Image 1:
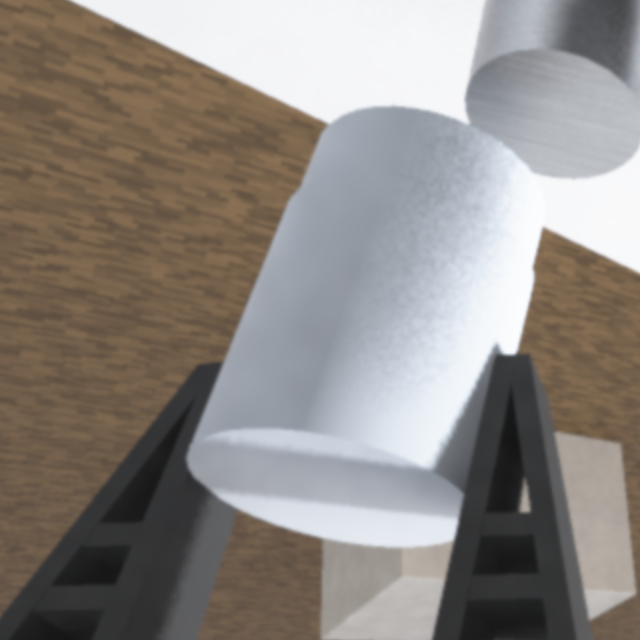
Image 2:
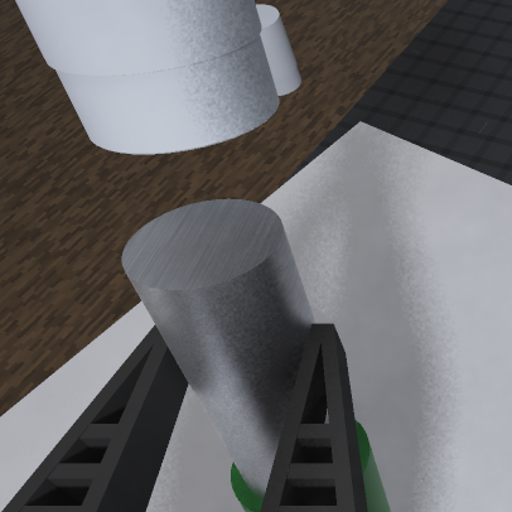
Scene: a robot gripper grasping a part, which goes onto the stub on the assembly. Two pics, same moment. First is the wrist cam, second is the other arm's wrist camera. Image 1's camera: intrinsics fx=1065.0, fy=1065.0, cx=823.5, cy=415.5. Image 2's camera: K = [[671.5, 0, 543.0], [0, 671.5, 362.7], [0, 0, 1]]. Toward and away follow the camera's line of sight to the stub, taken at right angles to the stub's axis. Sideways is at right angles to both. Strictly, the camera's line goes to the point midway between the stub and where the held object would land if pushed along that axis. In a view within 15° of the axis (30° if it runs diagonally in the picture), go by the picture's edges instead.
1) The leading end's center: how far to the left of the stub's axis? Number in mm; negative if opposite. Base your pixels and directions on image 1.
14.0
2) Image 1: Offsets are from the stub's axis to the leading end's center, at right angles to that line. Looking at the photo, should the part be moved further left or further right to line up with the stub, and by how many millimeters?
Further right, 14.0 mm
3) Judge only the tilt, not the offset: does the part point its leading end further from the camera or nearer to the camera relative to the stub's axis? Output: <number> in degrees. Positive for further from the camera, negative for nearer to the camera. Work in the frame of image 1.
-2
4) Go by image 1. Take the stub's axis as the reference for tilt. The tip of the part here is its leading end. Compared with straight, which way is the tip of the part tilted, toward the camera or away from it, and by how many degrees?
Toward the camera, 2°
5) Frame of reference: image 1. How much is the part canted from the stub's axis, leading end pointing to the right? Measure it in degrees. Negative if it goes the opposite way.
4
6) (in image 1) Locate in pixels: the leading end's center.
x=434, y=185
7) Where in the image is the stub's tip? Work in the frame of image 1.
x=556, y=118
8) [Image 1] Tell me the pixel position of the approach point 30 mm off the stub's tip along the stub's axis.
x=530, y=290
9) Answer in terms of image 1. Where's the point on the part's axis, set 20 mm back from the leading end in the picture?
x=395, y=309
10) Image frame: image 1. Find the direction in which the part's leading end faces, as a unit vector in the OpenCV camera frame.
[0.06, -0.87, 0.49]
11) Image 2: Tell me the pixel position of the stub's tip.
x=204, y=240
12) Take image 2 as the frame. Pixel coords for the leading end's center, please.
x=187, y=116
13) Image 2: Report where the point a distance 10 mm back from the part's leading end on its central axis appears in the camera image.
x=162, y=51
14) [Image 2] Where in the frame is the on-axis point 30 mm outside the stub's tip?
x=120, y=52
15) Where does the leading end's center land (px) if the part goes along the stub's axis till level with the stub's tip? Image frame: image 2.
x=218, y=193
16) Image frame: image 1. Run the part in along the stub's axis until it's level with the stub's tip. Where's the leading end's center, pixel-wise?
x=451, y=106
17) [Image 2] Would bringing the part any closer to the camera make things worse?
No
